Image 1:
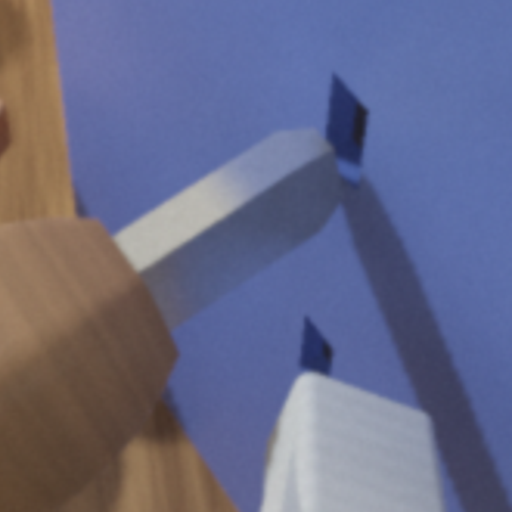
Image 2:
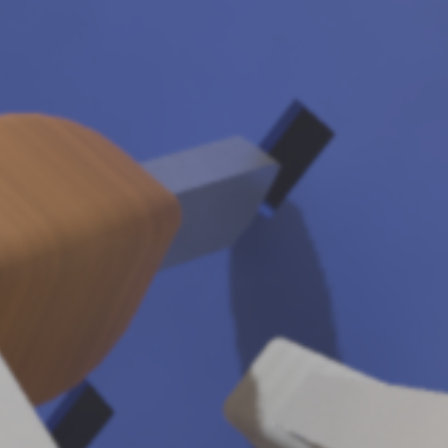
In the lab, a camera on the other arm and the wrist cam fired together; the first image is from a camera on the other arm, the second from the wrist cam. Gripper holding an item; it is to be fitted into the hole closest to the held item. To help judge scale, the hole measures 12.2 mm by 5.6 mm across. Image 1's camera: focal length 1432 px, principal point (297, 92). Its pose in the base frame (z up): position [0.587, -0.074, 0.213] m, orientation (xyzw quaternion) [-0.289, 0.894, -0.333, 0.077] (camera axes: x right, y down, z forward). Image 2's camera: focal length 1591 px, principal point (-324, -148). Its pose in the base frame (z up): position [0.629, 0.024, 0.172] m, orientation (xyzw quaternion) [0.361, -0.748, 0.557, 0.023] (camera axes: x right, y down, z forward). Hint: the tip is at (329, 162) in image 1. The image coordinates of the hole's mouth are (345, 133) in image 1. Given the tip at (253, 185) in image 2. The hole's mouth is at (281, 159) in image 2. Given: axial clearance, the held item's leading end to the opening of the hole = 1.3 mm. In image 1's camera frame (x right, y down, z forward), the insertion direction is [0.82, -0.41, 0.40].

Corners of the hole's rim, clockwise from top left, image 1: (332, 70), (369, 111), (357, 192), (323, 153)
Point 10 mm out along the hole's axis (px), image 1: (254, 179)
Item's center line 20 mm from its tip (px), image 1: (150, 280)
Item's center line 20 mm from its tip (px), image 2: (130, 224)
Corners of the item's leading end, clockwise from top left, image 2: (256, 146), (281, 165), (250, 223), (227, 204)
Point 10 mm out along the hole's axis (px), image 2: (232, 163)
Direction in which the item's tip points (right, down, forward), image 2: [0.81, -0.07, 0.58]
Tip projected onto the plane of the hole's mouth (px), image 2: (260, 184)
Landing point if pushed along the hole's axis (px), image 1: (341, 156)
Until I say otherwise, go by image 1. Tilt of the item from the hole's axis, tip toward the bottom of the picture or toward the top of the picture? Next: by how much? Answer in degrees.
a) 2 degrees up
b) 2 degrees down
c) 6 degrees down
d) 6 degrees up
d
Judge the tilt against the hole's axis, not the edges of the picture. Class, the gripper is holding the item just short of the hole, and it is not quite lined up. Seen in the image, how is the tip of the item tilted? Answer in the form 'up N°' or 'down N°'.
up 6°
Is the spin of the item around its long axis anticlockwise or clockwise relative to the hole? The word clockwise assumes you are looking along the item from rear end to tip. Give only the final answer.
Anticlockwise
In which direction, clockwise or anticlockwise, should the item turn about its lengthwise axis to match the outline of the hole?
Clockwise
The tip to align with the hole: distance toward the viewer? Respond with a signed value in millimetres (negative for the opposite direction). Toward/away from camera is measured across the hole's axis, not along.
3
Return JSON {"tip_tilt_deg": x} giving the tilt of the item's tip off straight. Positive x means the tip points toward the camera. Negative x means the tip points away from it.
{"tip_tilt_deg": 10}
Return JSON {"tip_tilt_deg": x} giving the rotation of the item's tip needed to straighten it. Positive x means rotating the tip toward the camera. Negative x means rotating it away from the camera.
{"tip_tilt_deg": -10}
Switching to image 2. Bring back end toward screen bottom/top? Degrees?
Toward screen top, 7°
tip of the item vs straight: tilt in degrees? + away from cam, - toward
-8°
